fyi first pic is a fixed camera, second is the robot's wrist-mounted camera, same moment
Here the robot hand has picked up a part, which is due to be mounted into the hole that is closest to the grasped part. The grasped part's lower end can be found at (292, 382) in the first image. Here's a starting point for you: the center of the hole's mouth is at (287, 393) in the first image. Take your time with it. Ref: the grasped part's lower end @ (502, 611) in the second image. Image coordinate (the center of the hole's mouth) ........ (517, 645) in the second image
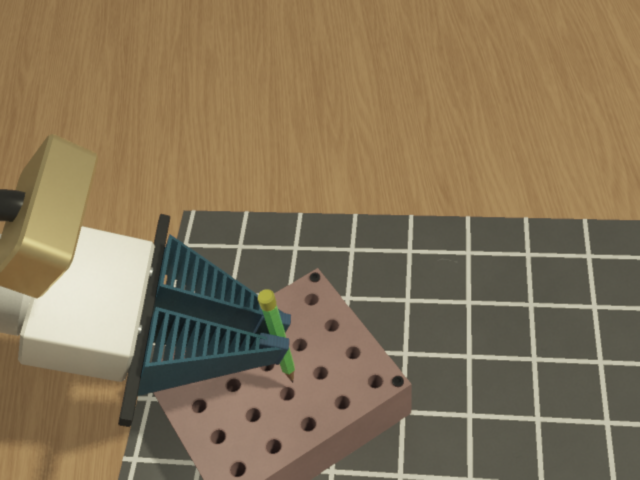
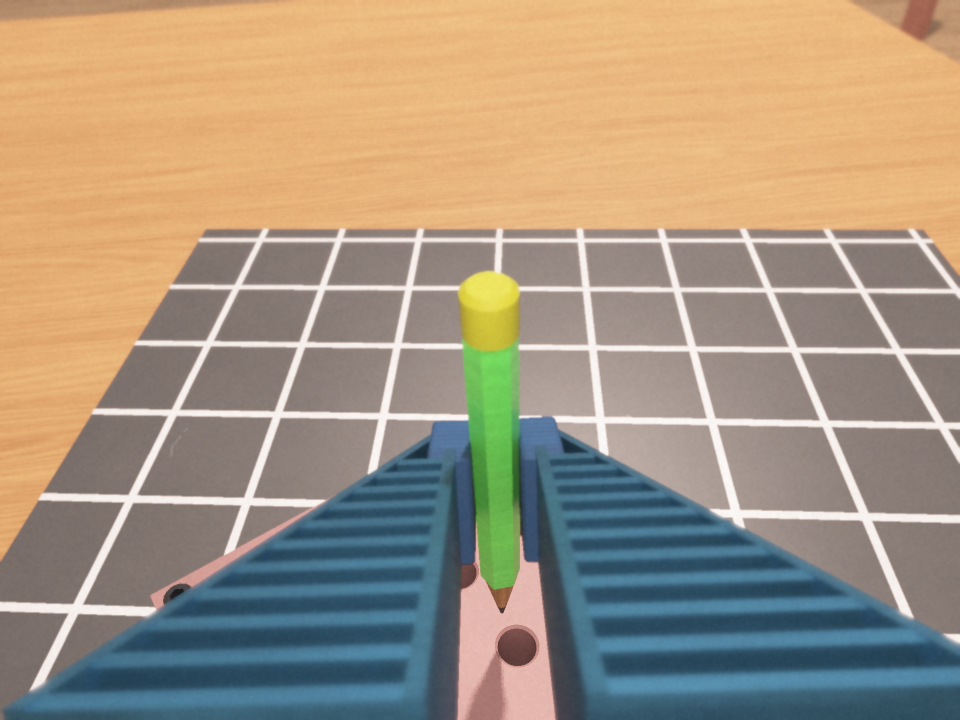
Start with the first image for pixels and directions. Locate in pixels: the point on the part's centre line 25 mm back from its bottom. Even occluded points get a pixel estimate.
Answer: (286, 361)
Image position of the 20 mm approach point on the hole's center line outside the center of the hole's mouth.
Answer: (282, 377)
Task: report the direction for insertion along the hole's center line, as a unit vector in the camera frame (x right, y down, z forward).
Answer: [0.09, 0.59, 0.80]
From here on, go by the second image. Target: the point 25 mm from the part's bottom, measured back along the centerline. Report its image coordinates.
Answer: (499, 550)
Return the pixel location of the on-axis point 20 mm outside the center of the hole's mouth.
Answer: (518, 599)
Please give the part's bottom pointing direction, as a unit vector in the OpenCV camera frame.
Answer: [0.05, 0.72, 0.69]
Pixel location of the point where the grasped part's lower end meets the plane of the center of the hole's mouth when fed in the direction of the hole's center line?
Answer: (502, 628)
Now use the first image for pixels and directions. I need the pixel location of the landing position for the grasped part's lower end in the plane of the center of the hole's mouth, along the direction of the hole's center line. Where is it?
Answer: (294, 388)
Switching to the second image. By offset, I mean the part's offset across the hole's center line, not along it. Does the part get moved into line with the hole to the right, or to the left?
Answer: right
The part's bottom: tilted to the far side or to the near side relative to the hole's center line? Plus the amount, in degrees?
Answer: 2° to the far side
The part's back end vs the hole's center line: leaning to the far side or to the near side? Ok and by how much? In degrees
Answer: 2° to the near side
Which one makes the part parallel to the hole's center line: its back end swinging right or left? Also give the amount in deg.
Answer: 1° right
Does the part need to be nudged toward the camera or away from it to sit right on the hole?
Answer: Toward it
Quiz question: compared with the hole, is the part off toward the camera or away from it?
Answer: Away from it
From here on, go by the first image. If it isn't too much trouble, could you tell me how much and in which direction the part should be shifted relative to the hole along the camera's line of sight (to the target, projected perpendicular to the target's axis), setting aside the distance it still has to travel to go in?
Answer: 1.9 mm toward the camera
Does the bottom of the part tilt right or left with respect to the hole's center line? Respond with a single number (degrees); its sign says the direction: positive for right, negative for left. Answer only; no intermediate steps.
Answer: +1
